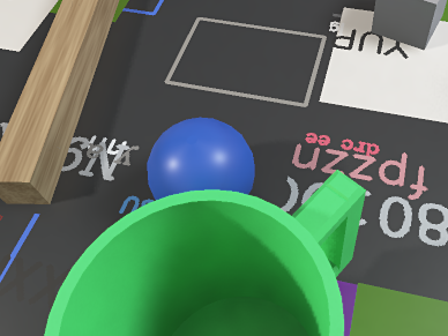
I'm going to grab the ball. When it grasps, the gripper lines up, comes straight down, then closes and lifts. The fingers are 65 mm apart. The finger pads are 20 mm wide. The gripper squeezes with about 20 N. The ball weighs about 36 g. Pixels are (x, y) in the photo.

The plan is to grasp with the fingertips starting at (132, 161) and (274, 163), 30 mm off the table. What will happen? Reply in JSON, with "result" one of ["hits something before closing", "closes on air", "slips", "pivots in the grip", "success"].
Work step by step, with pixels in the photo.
Way in: clear.
The fingers overlap it by 19 mm from their tips.
Width at the pads: 47 mm
Once gripped, the pads press on it about 10° from head-on.
Weight: about 36 g
Center of mass: (202, 170), 1 mm horizontally from the middle of where it's gripped
The pads can hold that.
Answer: {"result": "success"}
